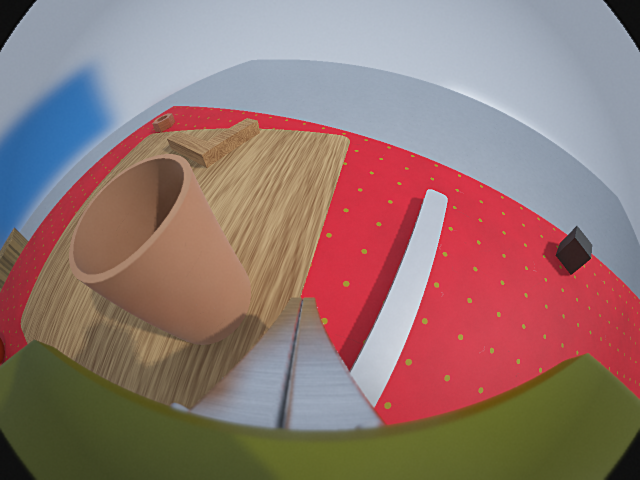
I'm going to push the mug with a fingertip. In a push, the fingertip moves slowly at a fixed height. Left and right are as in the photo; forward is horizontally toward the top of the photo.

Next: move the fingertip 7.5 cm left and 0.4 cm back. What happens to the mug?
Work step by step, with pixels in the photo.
The push goes from (303, 307) to (174, 306).
In the photo, it goes mostly left.
The center of mass is at (169, 264). Projected to the push's height, it's at (174, 269).
The push's line passes below the center of mass.
Pushing left, below the center of mass, turns it clockwise.
Answer: It slides, and turns clockwise by about 25° (seen from above).

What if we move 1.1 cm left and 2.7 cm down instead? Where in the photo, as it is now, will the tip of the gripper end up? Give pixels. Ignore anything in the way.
(289, 320)
